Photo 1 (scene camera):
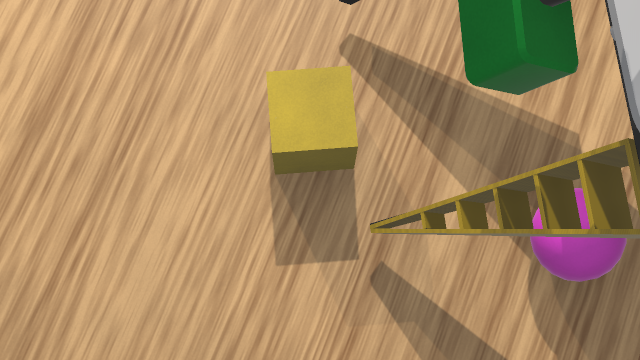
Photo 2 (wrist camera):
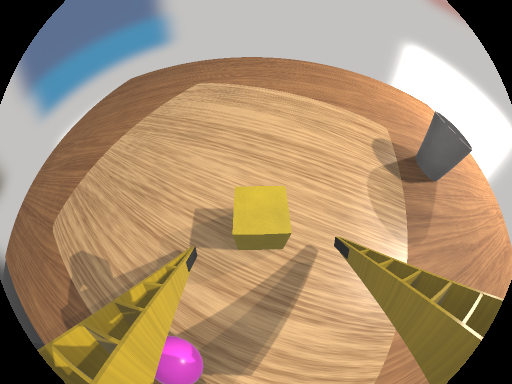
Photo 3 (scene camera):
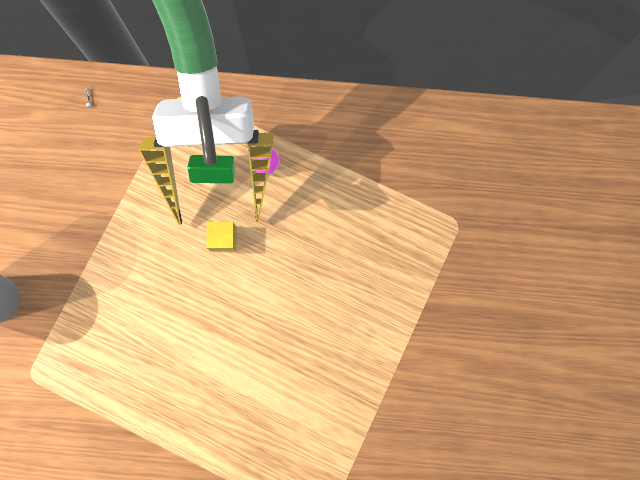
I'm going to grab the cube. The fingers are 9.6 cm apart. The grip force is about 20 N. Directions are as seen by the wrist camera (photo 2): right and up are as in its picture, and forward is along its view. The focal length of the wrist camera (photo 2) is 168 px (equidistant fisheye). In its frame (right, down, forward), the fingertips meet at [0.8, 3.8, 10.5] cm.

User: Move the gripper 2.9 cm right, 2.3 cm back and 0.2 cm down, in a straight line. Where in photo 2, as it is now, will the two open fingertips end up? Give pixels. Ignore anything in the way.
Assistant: [234, 272] and [384, 248]

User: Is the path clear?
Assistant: Yes.
